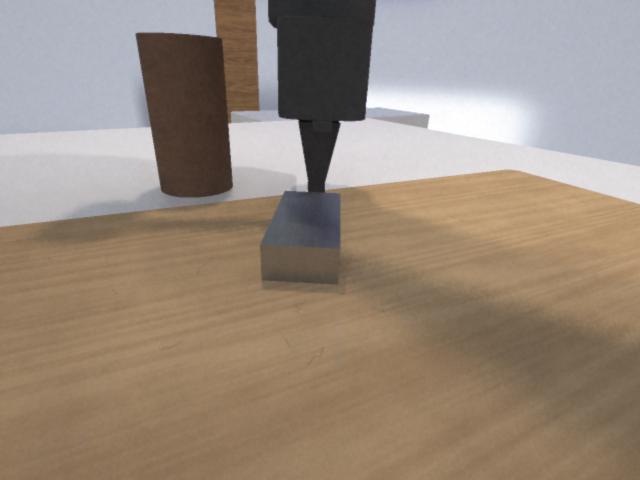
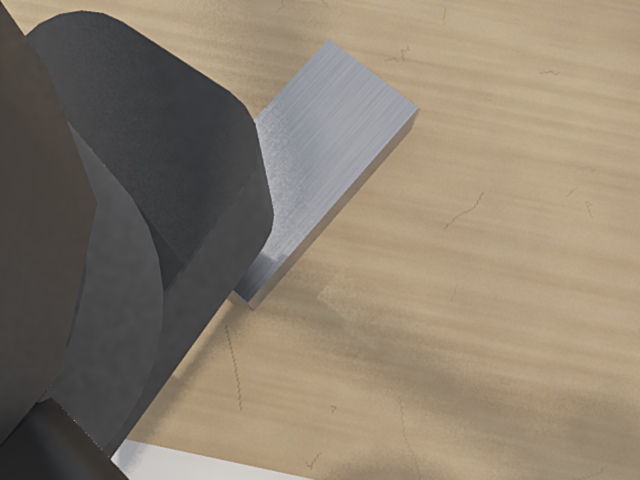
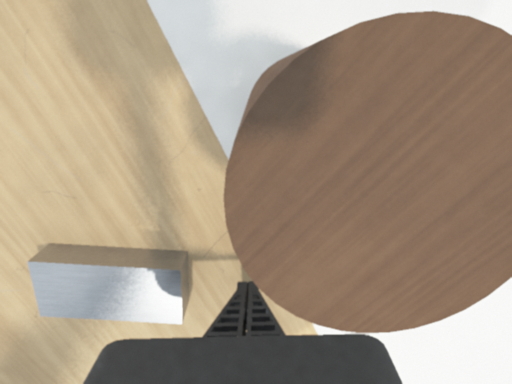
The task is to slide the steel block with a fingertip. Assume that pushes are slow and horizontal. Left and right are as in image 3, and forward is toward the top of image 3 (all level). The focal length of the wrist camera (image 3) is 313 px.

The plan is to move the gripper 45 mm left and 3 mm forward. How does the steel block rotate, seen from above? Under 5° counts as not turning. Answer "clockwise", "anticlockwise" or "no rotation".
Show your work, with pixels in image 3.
The push goes from (248, 289) to (172, 285).
In image 3, it goes mostly left.
The center of mass is at (115, 283).
The push's line passes through the center of mass.
Pushing left, through the center of mass, slides it with almost no turn.
Answer: no rotation

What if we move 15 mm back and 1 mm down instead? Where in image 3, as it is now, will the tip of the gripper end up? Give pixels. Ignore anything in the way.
(248, 308)
